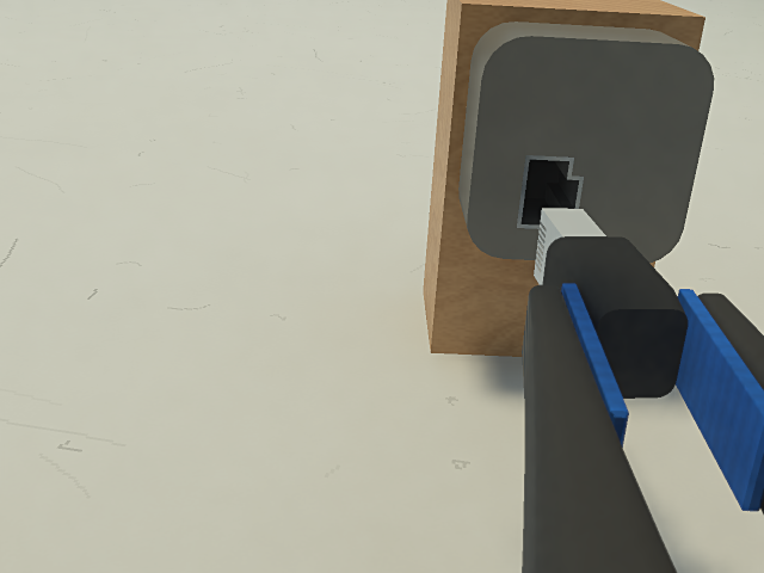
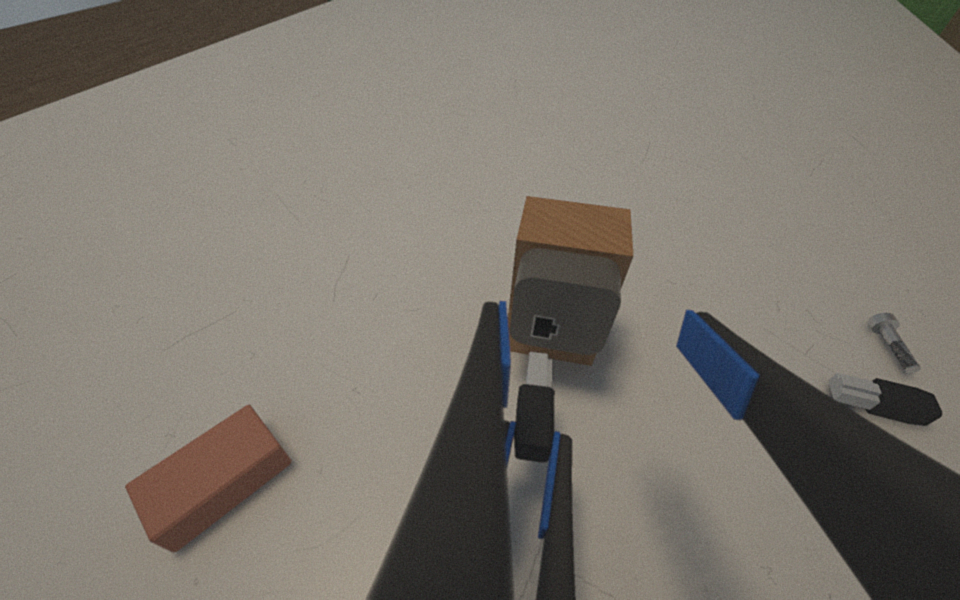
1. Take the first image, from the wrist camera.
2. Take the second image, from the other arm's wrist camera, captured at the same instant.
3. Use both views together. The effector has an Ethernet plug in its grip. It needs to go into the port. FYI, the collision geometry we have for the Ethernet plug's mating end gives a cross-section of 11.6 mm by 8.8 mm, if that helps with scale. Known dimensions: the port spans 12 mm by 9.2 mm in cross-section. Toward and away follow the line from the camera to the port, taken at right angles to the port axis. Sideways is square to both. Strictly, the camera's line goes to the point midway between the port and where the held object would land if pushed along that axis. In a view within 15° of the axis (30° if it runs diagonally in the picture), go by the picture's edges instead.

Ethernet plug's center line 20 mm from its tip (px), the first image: (595, 295)
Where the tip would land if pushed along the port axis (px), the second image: (541, 332)
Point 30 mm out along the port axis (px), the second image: (534, 390)
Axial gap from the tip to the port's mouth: 14.7 mm
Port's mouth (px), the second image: (542, 327)
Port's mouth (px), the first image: (544, 193)
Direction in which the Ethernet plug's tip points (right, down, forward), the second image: [0.14, -0.72, 0.68]
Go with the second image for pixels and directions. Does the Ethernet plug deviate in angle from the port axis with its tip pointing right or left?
Left
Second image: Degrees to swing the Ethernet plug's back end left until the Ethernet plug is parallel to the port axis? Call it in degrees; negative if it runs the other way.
4.1
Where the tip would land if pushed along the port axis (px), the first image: (541, 211)
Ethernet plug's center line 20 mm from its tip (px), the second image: (534, 407)
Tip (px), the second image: (537, 361)
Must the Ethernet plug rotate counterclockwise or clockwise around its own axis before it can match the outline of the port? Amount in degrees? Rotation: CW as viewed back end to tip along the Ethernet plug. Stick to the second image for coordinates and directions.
1.1° clockwise
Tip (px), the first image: (557, 241)
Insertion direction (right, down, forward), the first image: [-0.01, -0.42, 0.91]
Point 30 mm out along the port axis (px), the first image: (582, 259)
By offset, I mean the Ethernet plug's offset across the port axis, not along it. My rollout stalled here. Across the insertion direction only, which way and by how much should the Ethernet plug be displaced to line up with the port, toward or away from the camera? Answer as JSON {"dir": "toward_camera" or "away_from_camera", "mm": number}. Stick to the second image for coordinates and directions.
{"dir": "toward_camera", "mm": 3.3}
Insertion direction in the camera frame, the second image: [0.21, -0.72, 0.67]
